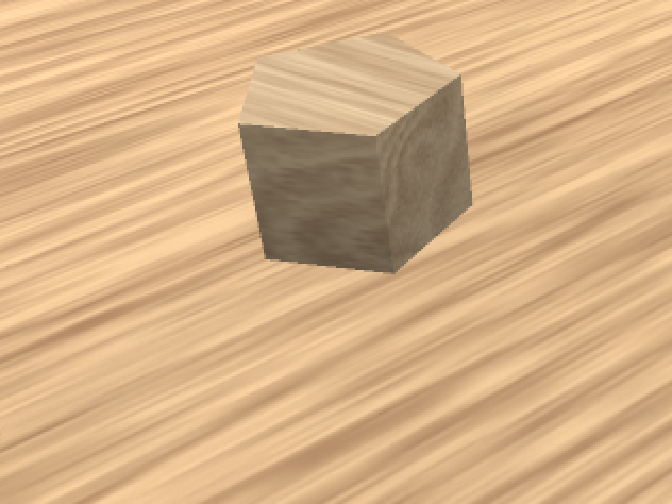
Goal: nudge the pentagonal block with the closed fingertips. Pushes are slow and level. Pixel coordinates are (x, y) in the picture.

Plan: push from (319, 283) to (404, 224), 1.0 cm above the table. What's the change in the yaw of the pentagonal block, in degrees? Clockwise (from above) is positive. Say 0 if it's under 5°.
-35

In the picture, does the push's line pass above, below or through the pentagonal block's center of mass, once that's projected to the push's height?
Below it

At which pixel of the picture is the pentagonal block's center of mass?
(354, 150)

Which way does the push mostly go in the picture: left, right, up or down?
right
